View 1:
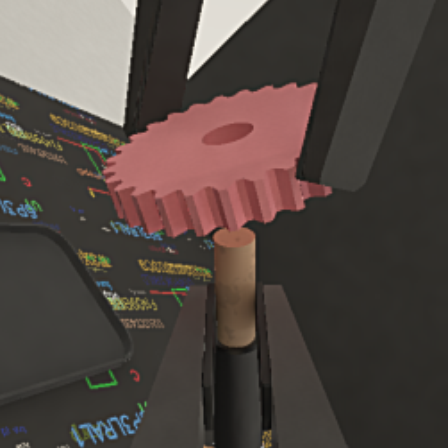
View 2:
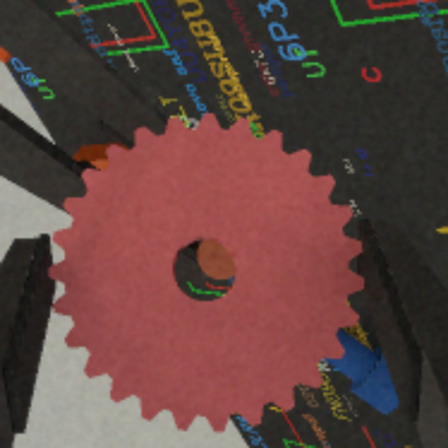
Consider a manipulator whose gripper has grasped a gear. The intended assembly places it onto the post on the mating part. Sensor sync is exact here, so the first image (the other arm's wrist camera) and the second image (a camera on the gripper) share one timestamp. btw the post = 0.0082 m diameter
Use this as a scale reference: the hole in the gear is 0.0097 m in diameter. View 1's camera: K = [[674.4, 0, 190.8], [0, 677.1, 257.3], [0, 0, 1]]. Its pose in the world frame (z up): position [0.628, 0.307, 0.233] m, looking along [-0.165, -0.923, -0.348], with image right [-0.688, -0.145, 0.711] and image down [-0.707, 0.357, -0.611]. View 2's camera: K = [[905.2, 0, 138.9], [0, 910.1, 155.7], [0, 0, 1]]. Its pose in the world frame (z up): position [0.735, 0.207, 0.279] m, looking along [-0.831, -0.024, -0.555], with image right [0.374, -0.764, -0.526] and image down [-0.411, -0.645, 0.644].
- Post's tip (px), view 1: (234, 236)
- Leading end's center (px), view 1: (237, 169)
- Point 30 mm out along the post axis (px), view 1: (231, 86)
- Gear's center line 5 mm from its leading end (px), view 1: (230, 144)
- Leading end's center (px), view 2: (204, 270)
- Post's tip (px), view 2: (220, 256)
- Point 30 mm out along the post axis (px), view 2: (192, 282)
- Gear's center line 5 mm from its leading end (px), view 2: (204, 269)
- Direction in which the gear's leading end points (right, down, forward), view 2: [0.07, 0.16, 0.98]
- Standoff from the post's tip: 14 mm
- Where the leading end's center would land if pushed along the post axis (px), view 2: (217, 258)
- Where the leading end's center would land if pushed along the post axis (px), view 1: (238, 237)
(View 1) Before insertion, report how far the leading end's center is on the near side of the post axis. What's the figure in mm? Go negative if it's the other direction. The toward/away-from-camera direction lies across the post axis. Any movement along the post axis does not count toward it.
0
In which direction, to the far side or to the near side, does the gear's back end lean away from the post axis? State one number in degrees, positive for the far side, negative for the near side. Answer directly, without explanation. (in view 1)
1
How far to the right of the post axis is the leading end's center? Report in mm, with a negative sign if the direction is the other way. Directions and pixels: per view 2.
-1
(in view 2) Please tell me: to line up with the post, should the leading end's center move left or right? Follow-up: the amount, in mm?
Right, 1 mm
